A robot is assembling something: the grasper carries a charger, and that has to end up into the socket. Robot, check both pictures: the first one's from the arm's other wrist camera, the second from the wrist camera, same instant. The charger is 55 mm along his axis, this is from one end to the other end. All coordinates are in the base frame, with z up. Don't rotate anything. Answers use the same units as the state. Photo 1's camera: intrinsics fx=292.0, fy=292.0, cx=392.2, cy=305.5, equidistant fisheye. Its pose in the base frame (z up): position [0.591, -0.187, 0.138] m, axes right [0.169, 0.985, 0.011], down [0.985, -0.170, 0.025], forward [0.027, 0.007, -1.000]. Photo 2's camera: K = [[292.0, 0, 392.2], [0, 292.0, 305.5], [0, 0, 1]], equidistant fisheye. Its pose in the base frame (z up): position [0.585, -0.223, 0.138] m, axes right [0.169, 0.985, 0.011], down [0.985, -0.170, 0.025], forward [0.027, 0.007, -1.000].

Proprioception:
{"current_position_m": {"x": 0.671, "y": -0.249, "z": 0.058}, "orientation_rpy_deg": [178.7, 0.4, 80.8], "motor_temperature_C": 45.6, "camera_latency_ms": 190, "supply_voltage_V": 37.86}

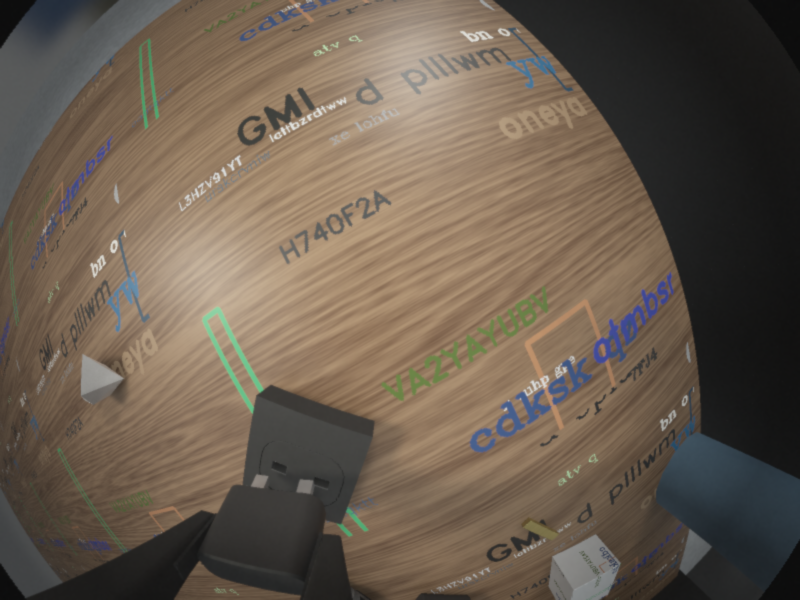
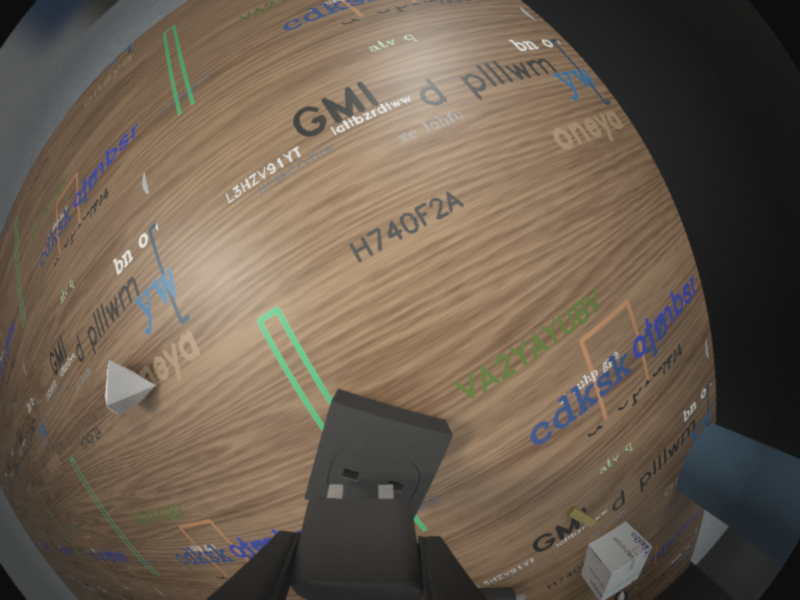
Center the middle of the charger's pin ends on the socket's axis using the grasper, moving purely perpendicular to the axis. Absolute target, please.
{"x": 0.674, "y": -0.244, "z": 0.058}
